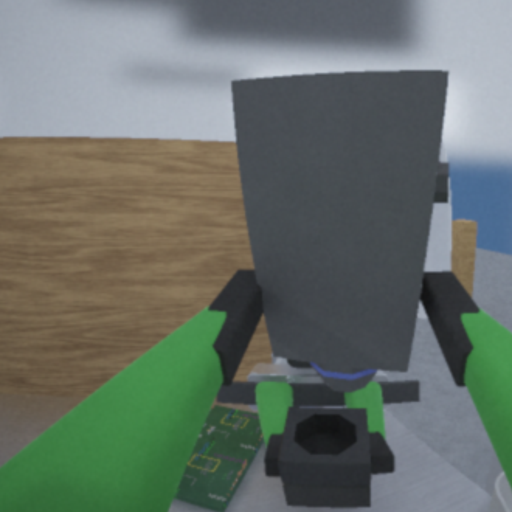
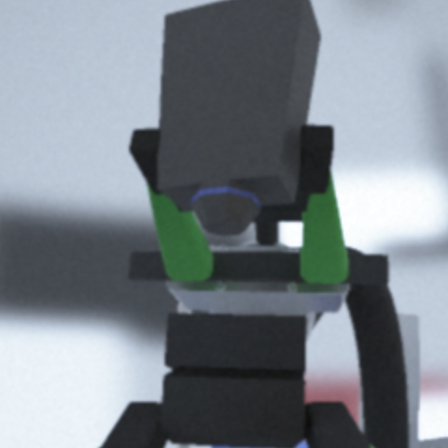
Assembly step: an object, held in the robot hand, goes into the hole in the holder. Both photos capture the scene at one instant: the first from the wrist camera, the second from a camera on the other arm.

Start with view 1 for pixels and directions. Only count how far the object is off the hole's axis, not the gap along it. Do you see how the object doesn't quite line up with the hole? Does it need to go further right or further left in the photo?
It needs to go further left.

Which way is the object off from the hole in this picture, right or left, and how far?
Right, 7 mm

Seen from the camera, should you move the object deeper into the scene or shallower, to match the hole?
Deeper

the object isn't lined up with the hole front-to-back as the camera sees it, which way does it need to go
back, away from the camera

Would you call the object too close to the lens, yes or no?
Yes

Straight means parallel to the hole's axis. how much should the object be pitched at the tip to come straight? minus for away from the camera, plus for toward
-4°

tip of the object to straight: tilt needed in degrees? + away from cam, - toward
+4°
